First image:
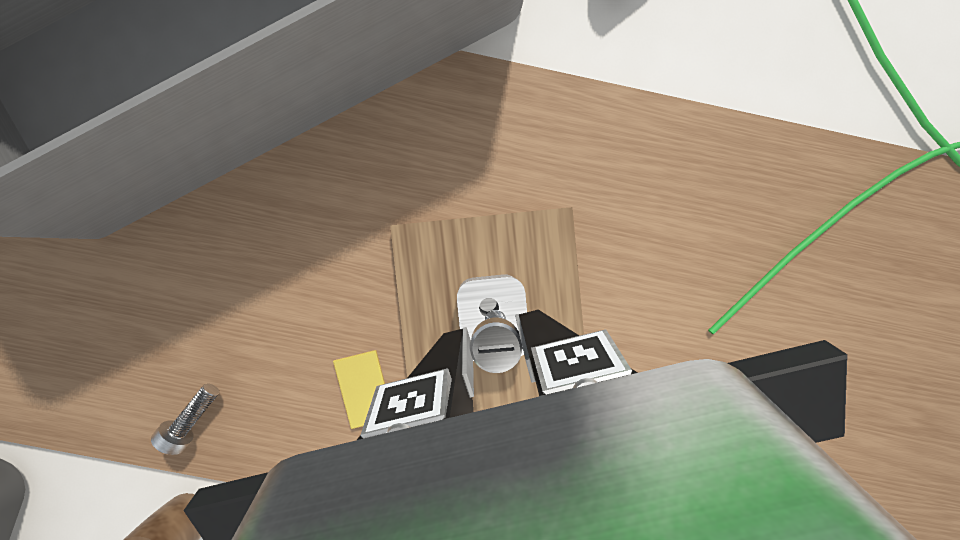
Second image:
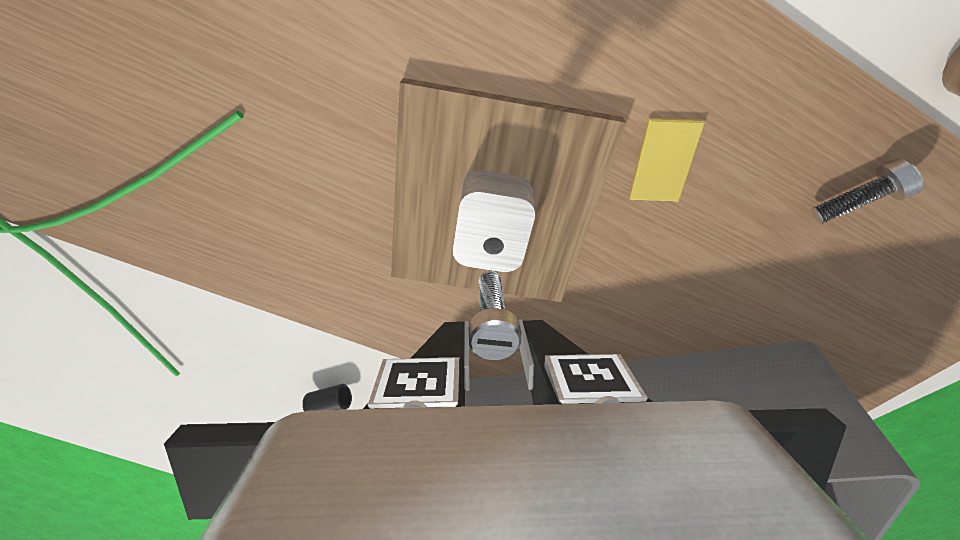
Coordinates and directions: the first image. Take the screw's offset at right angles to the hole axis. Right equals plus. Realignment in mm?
-1.3 mm

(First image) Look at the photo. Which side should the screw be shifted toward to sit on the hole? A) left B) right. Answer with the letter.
A

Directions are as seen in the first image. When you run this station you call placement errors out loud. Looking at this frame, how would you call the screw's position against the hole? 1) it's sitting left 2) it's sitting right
2

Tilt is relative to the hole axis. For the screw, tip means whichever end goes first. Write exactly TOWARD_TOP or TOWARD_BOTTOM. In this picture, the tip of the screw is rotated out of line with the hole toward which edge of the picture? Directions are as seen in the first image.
TOWARD_TOP

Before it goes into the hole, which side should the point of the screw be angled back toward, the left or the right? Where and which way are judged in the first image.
It should be angled back toward the left.

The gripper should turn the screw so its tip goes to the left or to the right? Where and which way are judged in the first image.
So the tip goes to the left.

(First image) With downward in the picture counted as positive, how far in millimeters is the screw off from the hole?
+1.4 mm

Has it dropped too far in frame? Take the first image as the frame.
Yes
